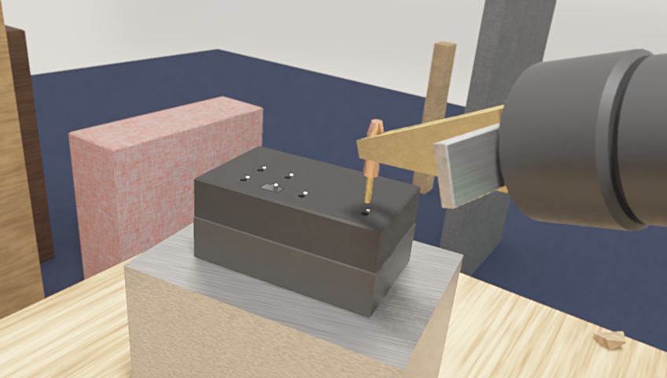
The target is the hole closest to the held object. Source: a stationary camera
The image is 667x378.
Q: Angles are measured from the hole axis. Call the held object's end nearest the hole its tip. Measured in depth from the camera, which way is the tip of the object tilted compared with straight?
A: Away from the camera

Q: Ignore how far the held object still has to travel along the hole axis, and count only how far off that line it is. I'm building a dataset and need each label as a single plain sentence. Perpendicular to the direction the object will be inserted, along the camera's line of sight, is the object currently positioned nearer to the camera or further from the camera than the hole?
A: It is positioned nearer to the camera.

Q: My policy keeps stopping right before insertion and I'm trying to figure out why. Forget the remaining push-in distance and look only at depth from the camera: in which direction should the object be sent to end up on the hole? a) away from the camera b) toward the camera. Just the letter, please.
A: a

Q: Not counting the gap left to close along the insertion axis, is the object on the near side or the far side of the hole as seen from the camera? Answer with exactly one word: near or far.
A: near
